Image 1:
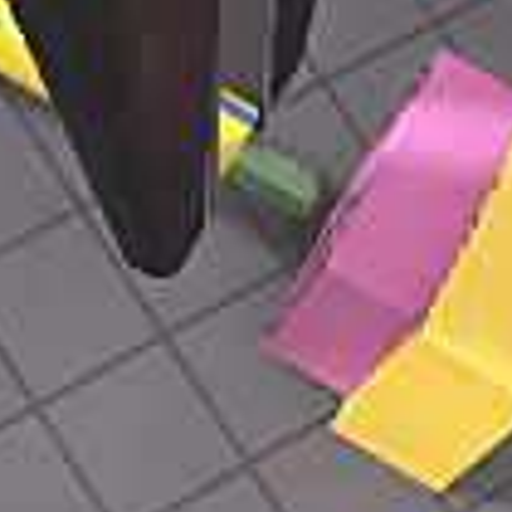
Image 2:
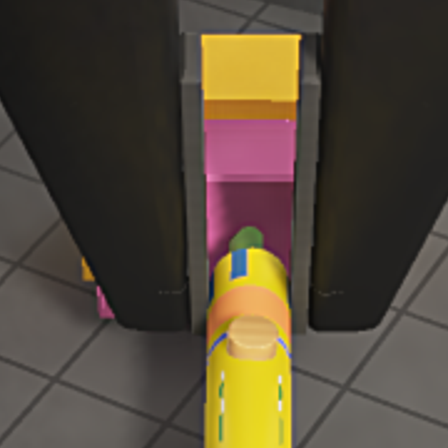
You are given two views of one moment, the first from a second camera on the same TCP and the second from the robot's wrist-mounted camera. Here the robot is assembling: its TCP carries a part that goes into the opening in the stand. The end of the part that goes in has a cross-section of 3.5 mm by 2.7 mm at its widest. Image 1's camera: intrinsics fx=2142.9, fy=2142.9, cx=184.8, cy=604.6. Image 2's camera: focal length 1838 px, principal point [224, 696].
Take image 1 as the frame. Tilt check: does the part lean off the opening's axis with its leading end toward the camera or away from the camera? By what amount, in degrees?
0°
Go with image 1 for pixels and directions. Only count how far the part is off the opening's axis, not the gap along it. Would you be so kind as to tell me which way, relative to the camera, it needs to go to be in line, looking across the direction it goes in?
Away from the camera
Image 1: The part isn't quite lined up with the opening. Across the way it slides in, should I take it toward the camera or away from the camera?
away
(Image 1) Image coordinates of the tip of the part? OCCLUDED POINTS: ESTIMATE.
[314, 203]
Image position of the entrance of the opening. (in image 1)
[327, 236]
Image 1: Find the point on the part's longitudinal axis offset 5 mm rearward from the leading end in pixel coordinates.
[255, 168]
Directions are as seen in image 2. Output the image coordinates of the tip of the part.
[249, 236]
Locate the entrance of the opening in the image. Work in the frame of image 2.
[248, 249]
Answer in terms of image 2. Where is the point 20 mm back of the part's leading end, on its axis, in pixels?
[248, 397]
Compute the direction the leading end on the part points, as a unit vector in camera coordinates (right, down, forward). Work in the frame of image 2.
[0.01, -0.80, 0.61]
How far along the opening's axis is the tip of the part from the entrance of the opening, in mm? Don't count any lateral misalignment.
2 mm
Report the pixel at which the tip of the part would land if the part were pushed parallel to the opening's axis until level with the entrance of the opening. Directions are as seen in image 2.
[249, 220]
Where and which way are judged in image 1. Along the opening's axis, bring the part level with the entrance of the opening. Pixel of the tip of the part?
[340, 219]
